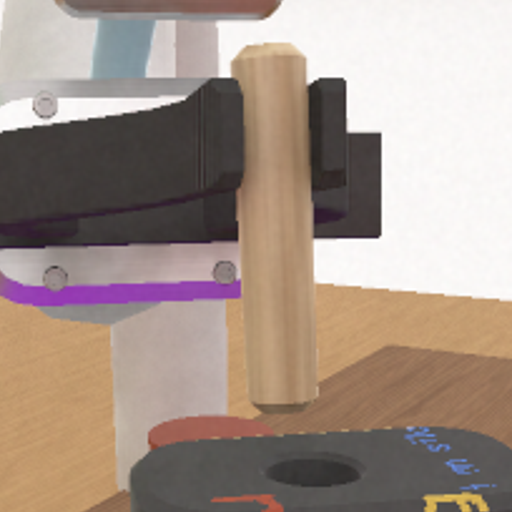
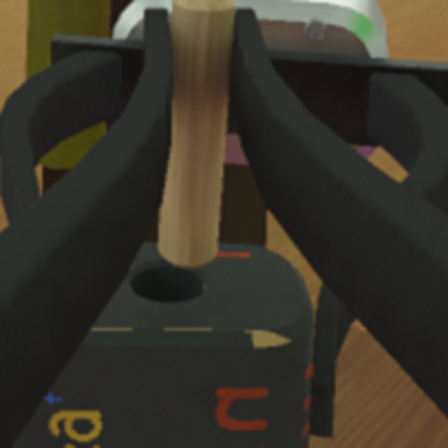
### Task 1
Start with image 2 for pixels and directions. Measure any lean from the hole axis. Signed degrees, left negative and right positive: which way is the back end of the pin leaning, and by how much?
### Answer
+2°
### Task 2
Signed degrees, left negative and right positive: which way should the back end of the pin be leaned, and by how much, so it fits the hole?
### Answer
-2°
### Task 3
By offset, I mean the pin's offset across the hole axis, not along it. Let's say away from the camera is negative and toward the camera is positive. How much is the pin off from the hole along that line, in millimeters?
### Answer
+4 mm
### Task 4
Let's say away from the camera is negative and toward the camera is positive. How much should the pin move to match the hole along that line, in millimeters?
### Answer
-4 mm
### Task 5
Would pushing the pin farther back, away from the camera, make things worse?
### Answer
No
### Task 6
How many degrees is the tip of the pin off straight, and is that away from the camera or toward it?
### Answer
6°, away from the camera
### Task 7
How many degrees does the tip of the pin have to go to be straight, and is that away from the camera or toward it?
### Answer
6°, toward the camera
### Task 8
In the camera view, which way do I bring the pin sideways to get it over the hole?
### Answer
To the left
